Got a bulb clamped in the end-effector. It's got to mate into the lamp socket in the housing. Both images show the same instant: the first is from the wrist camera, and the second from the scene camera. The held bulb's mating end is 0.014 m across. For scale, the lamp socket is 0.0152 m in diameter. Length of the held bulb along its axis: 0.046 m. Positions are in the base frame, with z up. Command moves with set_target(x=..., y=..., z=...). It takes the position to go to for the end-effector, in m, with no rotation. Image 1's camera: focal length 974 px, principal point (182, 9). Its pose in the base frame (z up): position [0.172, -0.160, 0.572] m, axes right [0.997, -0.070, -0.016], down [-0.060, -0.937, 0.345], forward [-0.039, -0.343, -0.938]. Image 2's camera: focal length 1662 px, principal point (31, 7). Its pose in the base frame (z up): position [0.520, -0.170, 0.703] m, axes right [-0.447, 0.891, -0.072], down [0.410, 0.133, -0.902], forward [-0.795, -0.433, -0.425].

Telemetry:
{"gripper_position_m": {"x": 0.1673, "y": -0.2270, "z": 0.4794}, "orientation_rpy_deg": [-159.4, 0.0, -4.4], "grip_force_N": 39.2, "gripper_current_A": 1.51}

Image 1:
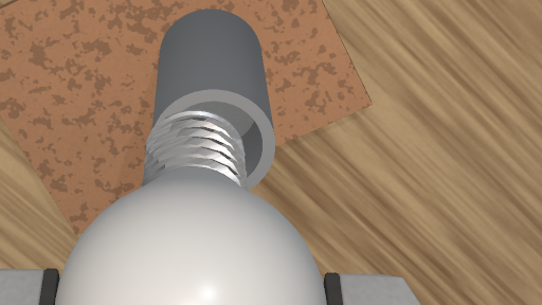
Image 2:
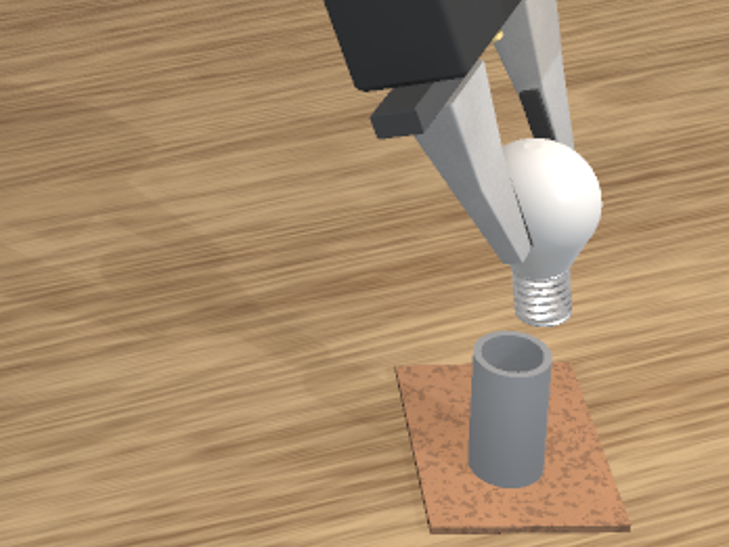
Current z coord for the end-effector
0.4794 m
